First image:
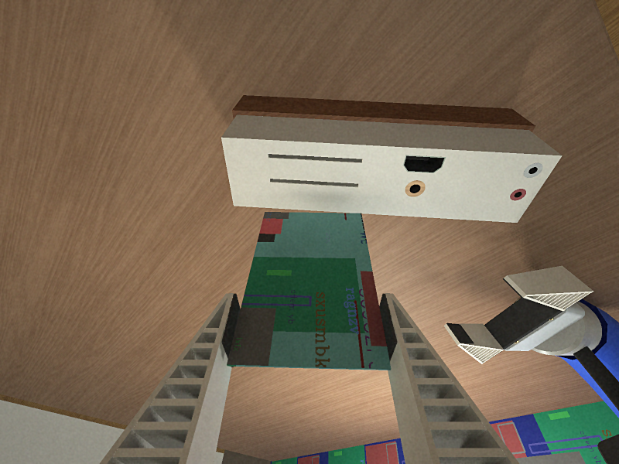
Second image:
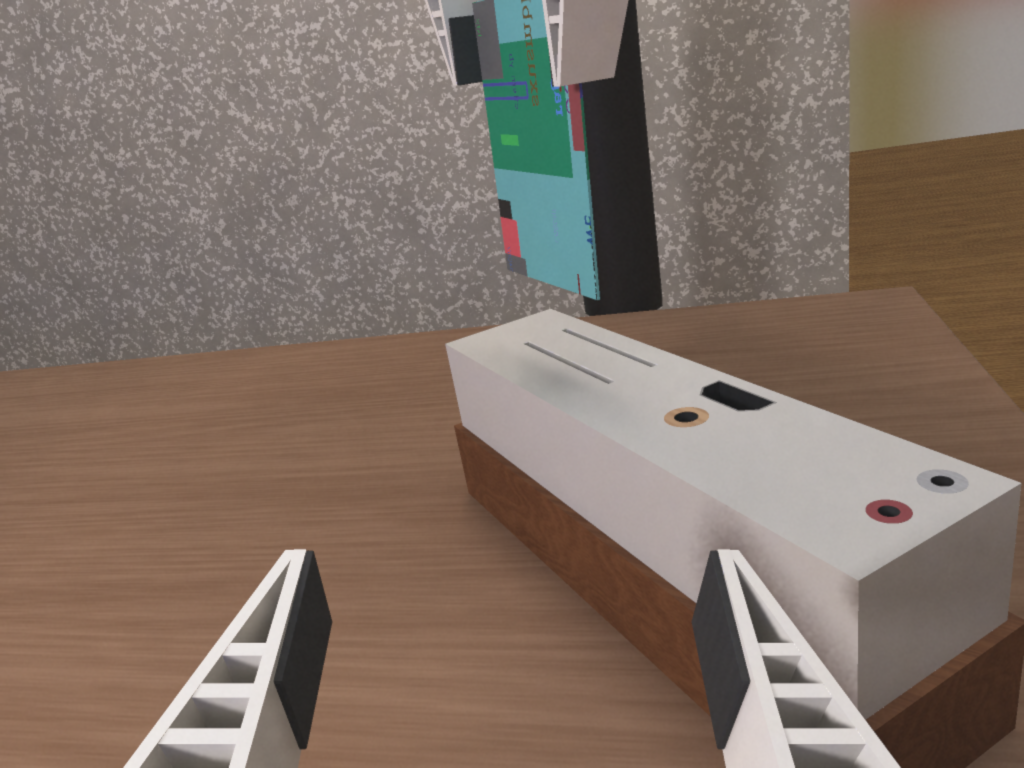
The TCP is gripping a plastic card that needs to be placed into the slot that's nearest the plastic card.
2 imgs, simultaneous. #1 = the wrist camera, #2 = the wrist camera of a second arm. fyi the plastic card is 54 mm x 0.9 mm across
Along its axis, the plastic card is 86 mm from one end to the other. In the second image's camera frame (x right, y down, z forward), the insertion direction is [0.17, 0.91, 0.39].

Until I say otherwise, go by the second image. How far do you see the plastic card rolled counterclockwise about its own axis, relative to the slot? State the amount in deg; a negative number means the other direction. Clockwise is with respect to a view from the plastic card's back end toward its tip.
2
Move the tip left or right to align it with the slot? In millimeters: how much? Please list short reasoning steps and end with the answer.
Tip at (549, 283), slot at (565, 360)
Gap along the axis ≈ 28.2 mm
Pushed straight in, it lands at (561, 362)
Its miss has a component of 3.5 px left
Scale that way ≈ 2.93 px/mm
Offset = 3.5 / 2.93 = 1.2 mm
Answer: right, 1.2 mm
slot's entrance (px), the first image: (313, 183)
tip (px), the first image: (312, 212)
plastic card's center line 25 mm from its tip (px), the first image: (312, 243)
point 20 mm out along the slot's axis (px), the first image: (312, 201)
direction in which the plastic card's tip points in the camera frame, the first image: [0.03, -0.64, 0.76]
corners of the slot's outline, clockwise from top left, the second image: (523, 343), (528, 341), (614, 381), (608, 383)
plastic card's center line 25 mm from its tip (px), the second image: (541, 207)
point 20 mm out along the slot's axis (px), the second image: (556, 305)
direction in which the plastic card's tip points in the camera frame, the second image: [0.13, 0.91, 0.40]
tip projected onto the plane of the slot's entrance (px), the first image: (315, 185)
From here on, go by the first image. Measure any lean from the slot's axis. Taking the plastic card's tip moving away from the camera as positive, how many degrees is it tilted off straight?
2°
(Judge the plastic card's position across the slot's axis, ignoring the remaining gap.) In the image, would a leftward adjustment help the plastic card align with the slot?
Yes
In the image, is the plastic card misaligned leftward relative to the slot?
No
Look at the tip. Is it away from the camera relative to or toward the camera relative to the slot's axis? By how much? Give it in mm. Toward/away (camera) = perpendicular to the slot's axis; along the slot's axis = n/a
away, 1.8 mm
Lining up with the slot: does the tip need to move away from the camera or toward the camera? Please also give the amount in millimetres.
toward, 1.8 mm
